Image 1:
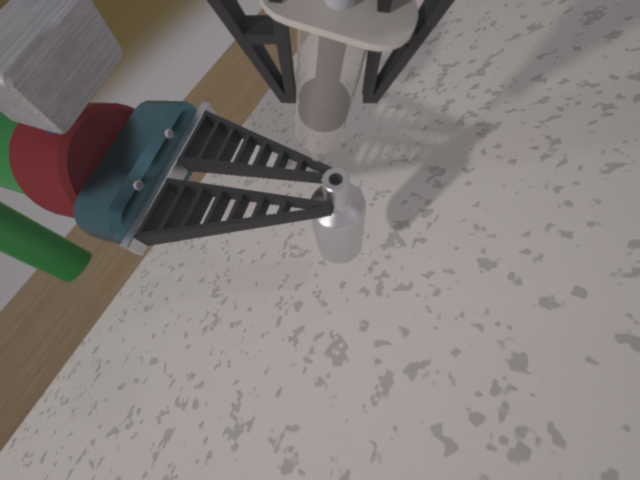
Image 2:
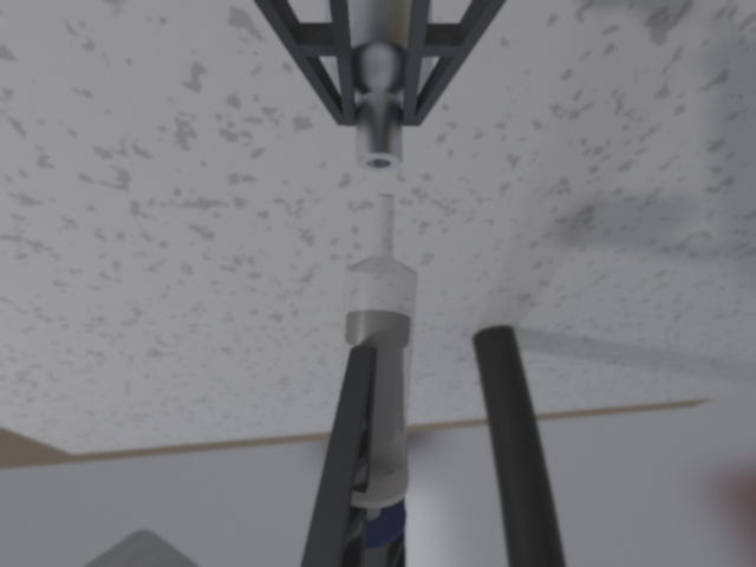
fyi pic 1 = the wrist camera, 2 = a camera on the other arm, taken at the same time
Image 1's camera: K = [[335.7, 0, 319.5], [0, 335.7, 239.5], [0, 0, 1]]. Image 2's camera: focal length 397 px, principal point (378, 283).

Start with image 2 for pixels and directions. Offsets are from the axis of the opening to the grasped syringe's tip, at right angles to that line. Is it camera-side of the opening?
Yes.
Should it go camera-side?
No.
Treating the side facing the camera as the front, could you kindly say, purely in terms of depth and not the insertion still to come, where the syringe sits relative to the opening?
In front of it
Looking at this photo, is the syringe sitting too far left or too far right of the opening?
It's sitting too far right.
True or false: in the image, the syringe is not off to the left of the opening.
True
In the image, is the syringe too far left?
No
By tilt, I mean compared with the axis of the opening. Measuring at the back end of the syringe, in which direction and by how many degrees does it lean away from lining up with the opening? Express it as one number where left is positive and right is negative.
+4°
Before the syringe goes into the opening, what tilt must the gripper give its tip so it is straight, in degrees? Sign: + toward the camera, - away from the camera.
-11°
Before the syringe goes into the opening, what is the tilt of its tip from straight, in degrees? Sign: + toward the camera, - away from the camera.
+11°
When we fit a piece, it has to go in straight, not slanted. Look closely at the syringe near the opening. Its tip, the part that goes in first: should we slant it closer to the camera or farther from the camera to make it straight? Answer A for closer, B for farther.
B
